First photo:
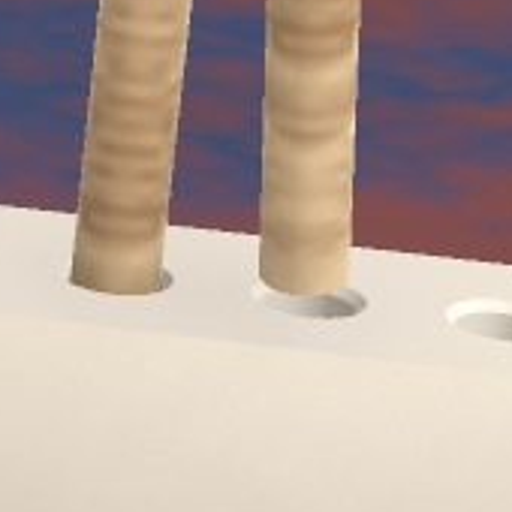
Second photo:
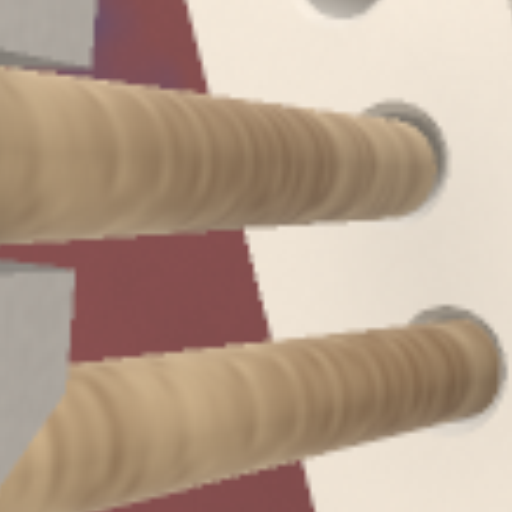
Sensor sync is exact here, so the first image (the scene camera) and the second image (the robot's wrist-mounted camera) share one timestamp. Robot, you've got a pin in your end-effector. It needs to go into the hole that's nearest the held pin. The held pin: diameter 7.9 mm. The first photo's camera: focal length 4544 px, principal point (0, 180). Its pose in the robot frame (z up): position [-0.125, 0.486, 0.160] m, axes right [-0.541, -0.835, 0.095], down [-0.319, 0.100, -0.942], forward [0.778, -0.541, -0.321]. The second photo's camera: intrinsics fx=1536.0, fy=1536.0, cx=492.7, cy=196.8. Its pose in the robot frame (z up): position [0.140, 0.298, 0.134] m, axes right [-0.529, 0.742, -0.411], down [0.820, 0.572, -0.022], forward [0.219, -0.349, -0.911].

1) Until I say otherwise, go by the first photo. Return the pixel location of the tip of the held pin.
(303, 274)

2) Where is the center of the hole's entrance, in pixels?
(309, 297)

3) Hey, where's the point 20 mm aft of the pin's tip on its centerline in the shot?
(311, 70)

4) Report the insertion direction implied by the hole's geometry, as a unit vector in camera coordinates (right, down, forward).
[-0.09, 0.94, 0.32]

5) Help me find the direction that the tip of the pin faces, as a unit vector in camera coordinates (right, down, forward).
[0.00, 0.89, 0.46]

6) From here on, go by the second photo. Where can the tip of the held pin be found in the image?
(388, 169)

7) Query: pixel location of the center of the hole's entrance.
(391, 164)

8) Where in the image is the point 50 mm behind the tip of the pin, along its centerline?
(60, 158)

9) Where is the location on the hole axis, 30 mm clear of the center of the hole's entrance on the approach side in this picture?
(167, 144)

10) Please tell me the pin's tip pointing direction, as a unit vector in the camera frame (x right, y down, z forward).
[0.25, -0.01, 0.97]

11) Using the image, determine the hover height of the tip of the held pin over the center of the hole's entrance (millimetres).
2.4 mm

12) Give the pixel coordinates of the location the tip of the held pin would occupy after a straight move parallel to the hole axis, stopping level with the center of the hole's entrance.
(401, 170)

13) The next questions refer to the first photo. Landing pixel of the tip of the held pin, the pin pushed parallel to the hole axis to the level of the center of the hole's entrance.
(300, 299)

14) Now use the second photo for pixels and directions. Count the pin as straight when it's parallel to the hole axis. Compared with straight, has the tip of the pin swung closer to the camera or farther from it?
farther

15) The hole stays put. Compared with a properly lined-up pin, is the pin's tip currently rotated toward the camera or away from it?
The tip is rotated 10° away from the camera.

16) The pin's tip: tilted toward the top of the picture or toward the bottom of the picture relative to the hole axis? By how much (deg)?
Up, 1 degree

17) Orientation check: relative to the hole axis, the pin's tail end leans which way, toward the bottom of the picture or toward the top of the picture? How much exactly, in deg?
Down, 1 degree

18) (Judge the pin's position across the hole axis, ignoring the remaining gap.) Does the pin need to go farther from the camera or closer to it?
Farther from the camera, by 1.0 mm.

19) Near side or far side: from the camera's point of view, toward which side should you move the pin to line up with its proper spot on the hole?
Far side
